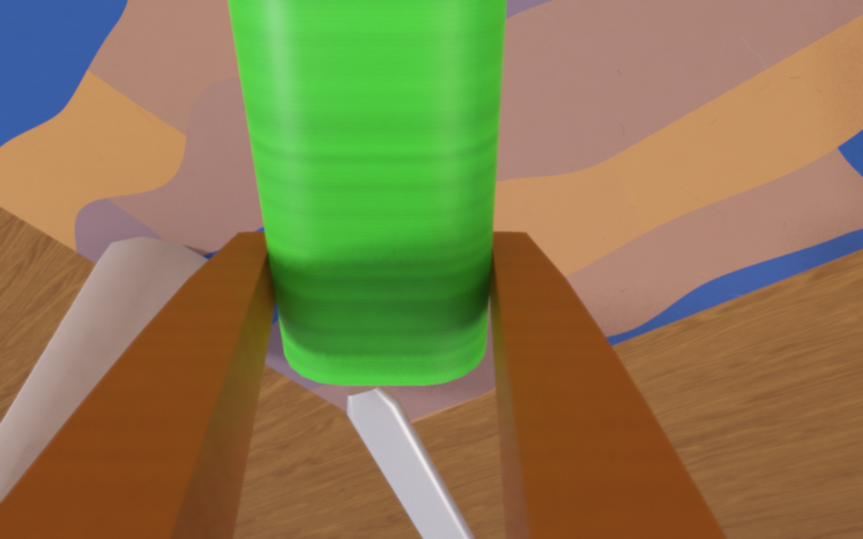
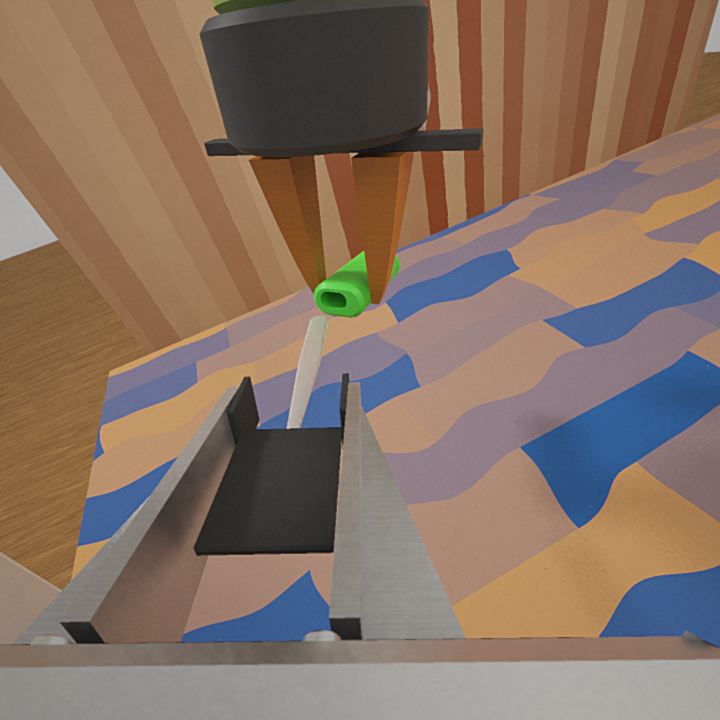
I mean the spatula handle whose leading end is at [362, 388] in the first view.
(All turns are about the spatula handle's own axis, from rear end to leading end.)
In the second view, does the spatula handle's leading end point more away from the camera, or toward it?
away
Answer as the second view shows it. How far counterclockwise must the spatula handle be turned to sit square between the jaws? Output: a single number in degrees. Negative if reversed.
0
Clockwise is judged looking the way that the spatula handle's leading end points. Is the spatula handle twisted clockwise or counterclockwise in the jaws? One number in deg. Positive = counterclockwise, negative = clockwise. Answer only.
0
